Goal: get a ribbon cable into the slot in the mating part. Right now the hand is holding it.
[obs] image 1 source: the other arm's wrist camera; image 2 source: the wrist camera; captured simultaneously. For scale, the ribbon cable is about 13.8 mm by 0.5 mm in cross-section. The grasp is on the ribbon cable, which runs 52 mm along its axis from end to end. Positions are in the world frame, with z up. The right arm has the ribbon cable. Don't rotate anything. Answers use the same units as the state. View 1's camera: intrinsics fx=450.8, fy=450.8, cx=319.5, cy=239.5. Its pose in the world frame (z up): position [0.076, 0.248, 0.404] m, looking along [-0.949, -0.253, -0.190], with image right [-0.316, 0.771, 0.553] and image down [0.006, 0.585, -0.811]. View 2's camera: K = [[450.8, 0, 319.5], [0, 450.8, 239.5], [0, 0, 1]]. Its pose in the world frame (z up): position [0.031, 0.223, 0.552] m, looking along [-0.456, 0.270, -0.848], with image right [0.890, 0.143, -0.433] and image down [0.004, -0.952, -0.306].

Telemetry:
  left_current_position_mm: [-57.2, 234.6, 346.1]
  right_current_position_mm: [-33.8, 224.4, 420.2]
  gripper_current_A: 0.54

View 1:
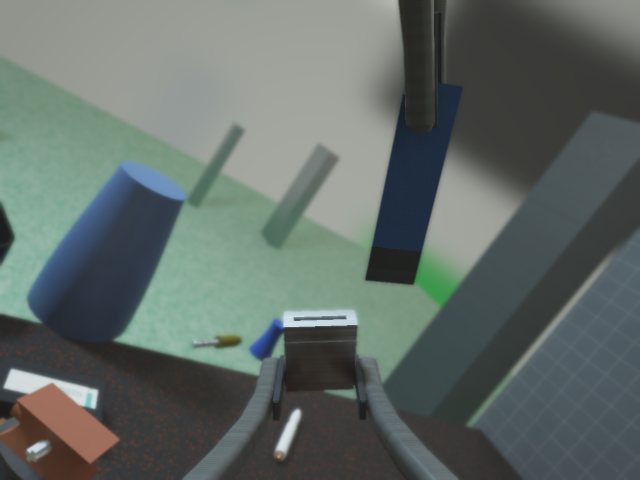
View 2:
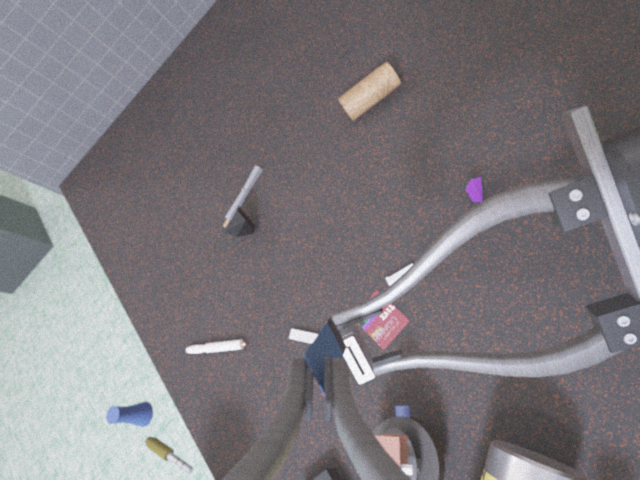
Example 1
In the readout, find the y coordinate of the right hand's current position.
224.4

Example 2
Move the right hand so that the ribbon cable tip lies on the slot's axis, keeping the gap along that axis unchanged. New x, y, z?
[-28.1, 209.8, 410.0]

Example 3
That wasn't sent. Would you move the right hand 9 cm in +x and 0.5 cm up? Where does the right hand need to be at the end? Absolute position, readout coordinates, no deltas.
[56.2, 224.4, 425.2]
